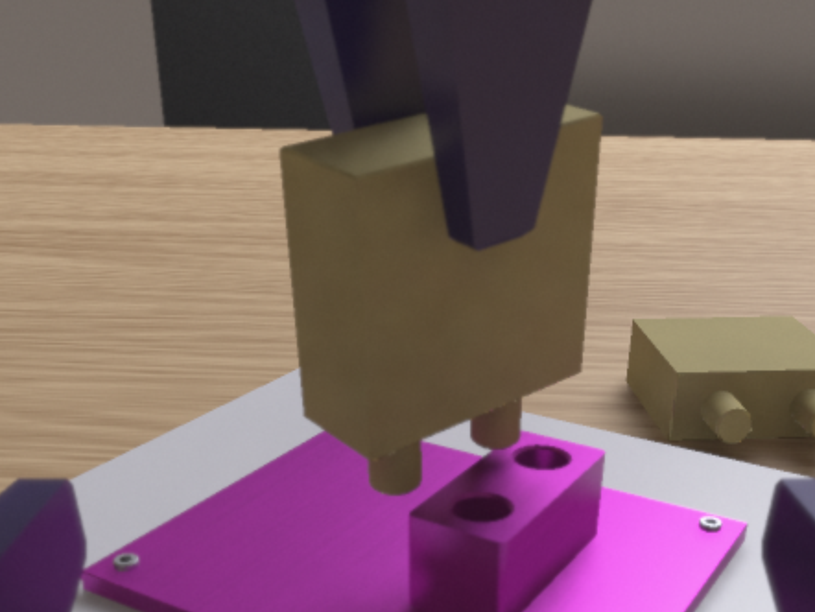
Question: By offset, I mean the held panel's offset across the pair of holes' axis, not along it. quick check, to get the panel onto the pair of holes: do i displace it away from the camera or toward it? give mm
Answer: toward the camera, 4 mm
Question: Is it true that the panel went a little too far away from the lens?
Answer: Yes
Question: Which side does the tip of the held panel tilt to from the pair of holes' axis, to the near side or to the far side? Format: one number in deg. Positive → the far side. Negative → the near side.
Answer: 7
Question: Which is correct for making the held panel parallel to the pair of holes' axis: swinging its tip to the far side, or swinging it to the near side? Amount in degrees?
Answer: 7 deg to the near side
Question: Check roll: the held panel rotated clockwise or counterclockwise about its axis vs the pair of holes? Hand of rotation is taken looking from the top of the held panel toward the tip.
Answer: clockwise
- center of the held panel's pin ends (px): (447, 460)
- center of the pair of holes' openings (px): (512, 480)
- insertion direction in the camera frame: [-0.01, 0.86, 0.50]
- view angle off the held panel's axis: 58 deg
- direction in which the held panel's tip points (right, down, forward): [0.01, 0.80, 0.60]
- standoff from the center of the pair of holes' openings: 2 mm
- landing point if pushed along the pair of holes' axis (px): (446, 468)
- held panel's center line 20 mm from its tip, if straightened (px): (449, 345)
